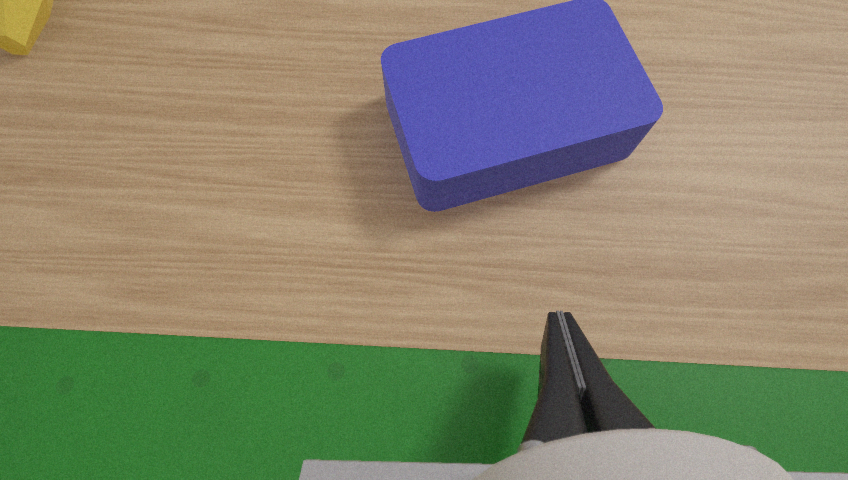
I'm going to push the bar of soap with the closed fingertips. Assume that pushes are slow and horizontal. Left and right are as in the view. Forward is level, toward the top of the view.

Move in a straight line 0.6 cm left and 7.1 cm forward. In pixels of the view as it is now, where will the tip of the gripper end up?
[517, 106]

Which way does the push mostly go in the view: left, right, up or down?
up

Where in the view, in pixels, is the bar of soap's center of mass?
[512, 103]

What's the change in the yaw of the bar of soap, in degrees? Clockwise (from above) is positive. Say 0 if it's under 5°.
0

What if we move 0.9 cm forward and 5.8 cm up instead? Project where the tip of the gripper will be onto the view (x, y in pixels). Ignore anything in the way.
[639, 219]

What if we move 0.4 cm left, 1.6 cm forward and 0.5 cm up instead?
[540, 265]

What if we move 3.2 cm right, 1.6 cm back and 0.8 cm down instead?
[669, 391]
